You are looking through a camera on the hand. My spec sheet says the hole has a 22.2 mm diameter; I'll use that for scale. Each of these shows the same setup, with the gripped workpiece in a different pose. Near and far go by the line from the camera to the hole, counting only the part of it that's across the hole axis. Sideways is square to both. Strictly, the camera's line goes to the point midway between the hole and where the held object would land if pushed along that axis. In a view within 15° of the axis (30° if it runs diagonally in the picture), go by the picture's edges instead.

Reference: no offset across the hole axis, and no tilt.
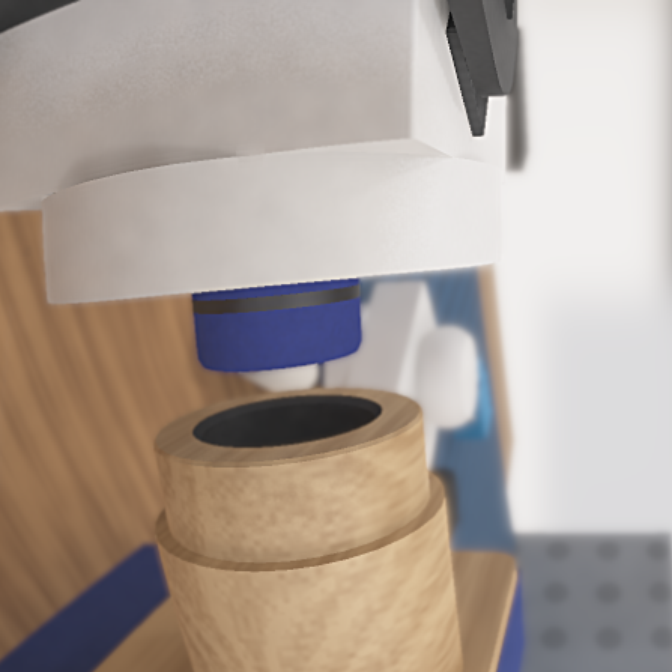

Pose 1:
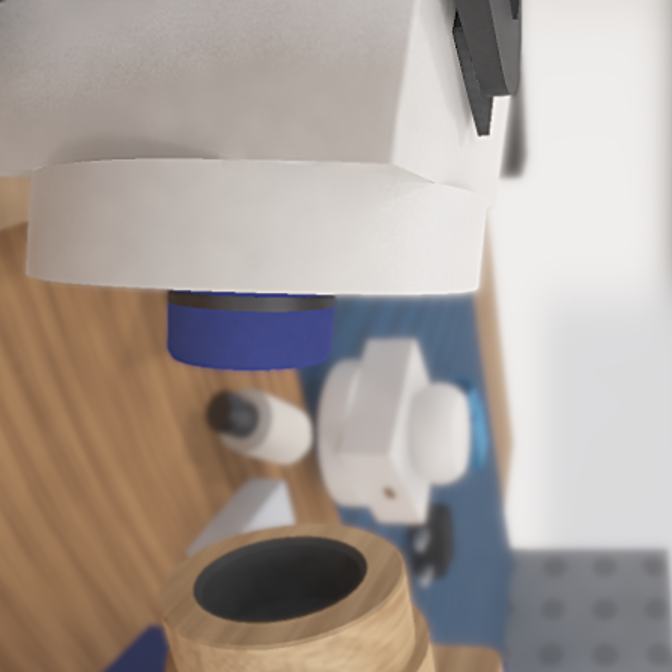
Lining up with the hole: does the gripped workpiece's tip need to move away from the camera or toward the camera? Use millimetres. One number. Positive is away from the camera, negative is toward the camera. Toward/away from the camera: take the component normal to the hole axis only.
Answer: -1
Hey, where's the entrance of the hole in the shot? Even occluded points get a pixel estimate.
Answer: (279, 574)
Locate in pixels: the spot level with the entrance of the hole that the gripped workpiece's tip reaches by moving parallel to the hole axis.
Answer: (281, 572)

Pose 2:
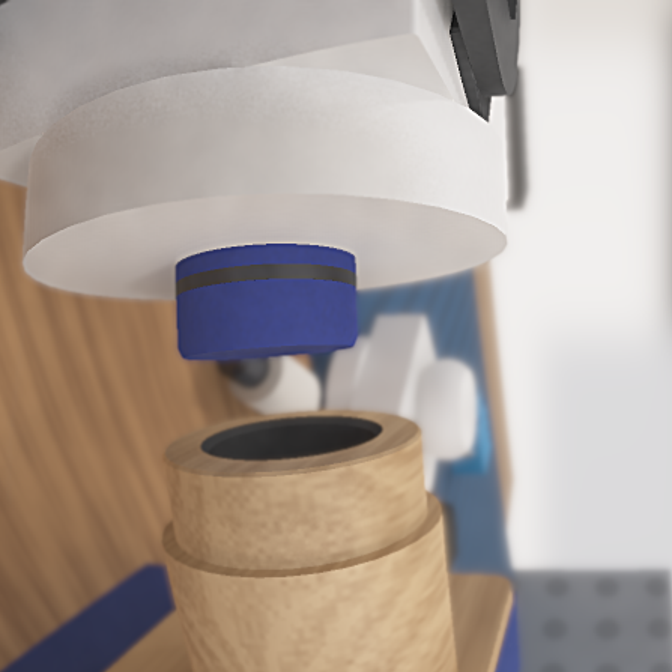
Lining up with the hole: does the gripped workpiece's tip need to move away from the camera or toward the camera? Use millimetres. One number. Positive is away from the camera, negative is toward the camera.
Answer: 10
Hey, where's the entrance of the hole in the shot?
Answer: (291, 435)
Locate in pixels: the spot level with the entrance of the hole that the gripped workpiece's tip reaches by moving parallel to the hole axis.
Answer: (277, 456)

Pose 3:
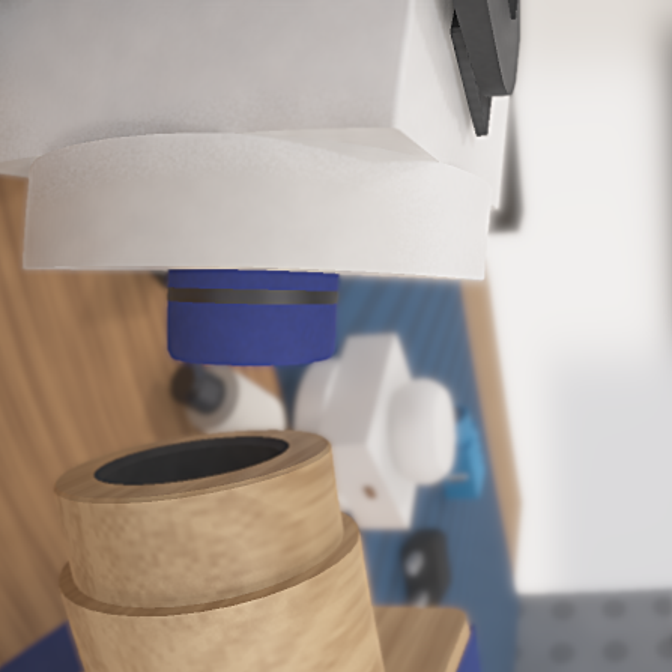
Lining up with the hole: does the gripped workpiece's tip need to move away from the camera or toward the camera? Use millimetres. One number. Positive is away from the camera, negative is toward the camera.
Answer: -1
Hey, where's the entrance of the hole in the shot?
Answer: (191, 457)
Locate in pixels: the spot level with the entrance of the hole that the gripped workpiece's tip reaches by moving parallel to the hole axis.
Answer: (260, 445)

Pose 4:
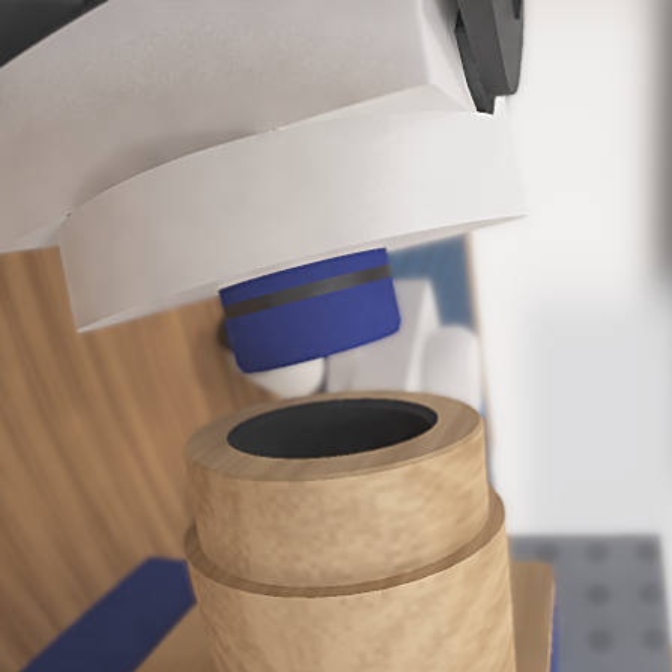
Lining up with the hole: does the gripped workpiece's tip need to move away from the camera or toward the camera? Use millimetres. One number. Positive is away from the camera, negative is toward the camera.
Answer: -7
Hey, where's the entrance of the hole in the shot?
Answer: (332, 424)
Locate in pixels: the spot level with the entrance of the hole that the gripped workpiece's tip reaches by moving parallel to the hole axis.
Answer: (326, 410)

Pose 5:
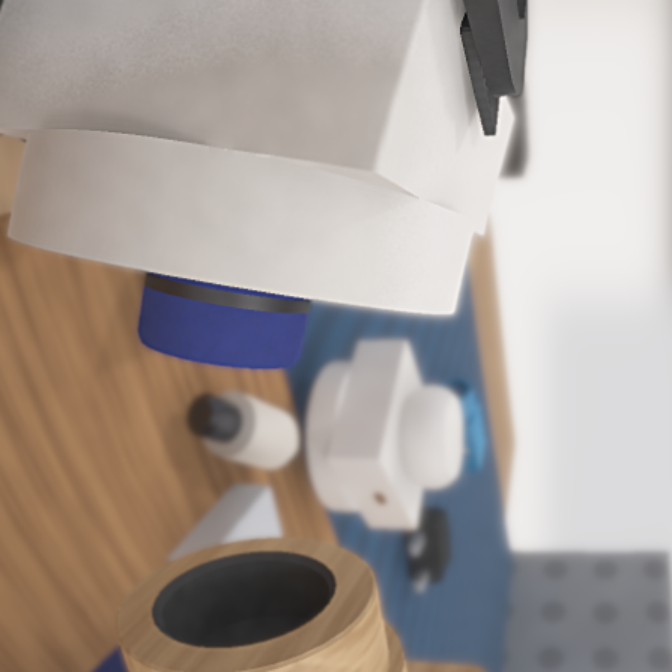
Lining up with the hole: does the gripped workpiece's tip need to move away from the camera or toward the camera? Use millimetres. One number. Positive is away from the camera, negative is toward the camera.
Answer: -6
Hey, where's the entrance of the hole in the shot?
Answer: (242, 593)
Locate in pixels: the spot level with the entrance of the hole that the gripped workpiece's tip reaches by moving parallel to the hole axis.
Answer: (253, 571)

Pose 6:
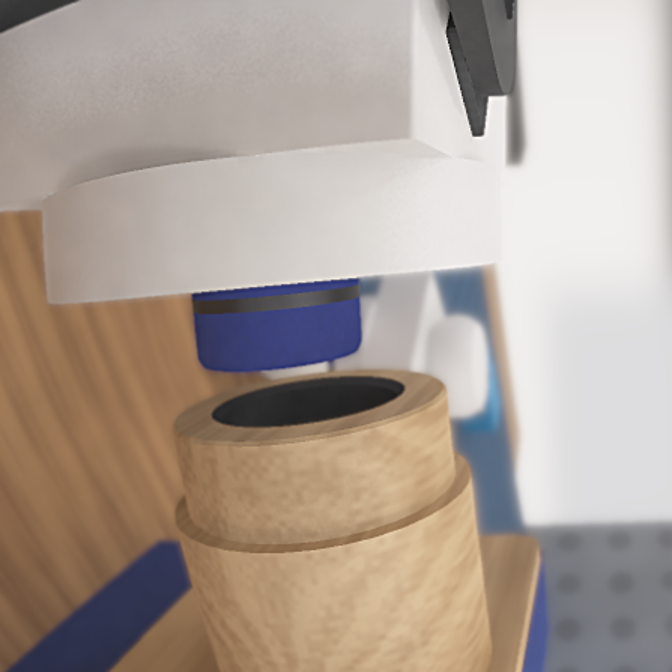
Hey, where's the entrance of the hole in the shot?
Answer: (307, 398)
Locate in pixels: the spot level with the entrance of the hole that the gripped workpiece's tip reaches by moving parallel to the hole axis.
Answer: (286, 399)

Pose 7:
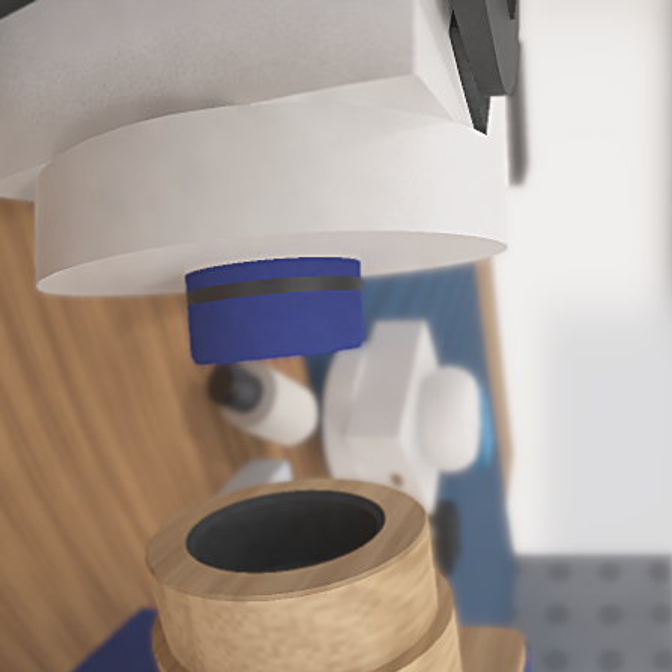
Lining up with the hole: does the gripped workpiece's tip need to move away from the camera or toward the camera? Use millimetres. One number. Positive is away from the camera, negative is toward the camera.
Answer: -4
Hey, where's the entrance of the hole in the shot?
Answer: (284, 525)
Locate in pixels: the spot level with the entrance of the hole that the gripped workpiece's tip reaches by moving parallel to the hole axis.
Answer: (296, 512)
